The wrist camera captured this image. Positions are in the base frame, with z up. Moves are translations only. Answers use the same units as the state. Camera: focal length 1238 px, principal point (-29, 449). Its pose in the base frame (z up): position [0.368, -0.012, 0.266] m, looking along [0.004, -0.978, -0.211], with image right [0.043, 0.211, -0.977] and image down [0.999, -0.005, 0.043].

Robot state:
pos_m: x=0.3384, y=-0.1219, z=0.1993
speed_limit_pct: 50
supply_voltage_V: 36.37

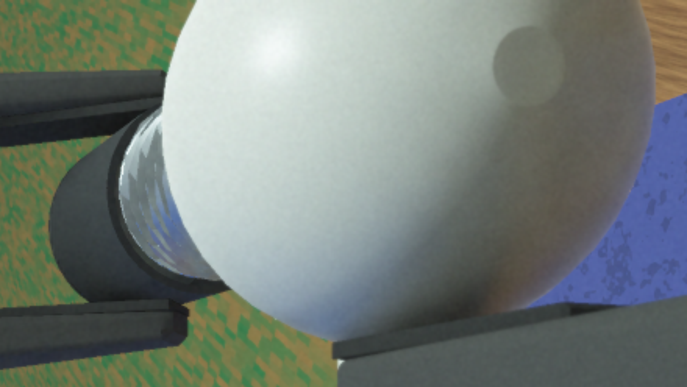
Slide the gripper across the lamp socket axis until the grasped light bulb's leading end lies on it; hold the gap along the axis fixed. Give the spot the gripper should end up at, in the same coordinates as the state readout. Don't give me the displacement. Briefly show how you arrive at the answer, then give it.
Now at x=0.3384, y=-0.1219, z=0.1993
Move by x=-0.0005, y=0.0000, z=-0.0021
x: 0.3384 - 0.0005 = 0.3379
y: -0.1219 + 0.0000 = -0.1219
z: 0.1993 - 0.0021 = 0.1972
Answer: x=0.3379, y=-0.1219, z=0.1972
